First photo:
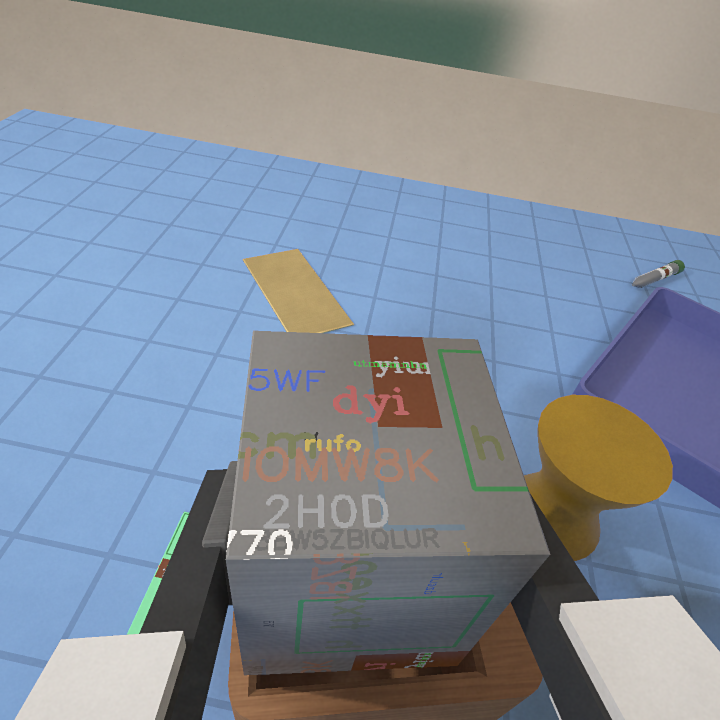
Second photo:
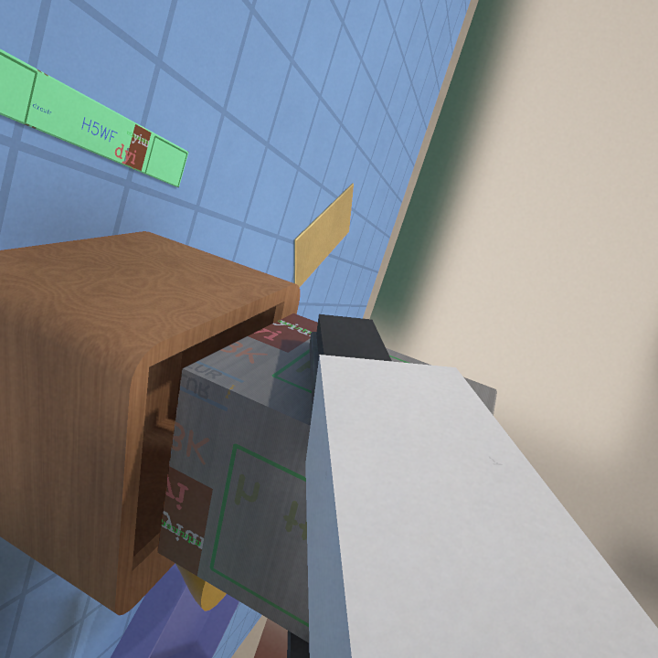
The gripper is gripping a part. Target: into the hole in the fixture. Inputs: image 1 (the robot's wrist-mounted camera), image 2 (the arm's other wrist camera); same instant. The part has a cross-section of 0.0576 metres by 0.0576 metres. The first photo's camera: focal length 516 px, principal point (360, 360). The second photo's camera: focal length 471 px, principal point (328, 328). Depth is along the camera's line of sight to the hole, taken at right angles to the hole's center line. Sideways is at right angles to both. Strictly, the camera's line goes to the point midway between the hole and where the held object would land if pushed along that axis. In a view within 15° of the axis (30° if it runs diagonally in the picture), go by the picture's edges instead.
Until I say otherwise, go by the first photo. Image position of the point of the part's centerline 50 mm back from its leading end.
(367, 475)
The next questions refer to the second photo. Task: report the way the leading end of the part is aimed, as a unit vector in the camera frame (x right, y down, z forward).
[-0.90, -0.34, 0.28]
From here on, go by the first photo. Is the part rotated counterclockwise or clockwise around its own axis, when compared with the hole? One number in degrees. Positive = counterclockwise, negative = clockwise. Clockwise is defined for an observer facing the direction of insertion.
-1.7
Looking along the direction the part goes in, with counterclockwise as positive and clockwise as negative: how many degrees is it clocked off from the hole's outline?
-1.7°
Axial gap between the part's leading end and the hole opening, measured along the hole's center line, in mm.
6.1 mm
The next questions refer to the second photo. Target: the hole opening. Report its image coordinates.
(216, 421)
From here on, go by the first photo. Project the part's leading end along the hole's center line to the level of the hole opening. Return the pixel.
(345, 573)
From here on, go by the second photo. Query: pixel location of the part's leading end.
(231, 419)
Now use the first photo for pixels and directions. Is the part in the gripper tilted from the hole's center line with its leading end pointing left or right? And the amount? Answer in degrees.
0.0°
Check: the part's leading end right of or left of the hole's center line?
Left
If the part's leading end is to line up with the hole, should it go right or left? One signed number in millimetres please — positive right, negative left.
3.8
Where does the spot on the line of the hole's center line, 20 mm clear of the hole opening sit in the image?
(367, 537)
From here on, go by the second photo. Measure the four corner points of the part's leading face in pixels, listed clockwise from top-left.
(181, 367), (292, 312), (262, 450), (156, 551)
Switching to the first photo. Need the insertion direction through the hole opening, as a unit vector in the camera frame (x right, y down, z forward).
[-0.11, 0.71, 0.70]
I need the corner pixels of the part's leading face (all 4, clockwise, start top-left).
(259, 483), (424, 483), (456, 666), (243, 675)
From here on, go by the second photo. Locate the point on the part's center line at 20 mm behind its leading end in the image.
(288, 446)
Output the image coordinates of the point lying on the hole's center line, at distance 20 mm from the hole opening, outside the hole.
(271, 446)
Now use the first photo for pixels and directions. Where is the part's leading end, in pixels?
(347, 565)
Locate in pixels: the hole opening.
(360, 566)
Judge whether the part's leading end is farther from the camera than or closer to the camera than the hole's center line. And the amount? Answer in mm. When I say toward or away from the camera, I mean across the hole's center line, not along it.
Closer, 3.4 mm
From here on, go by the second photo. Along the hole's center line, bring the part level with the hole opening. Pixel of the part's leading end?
(215, 411)
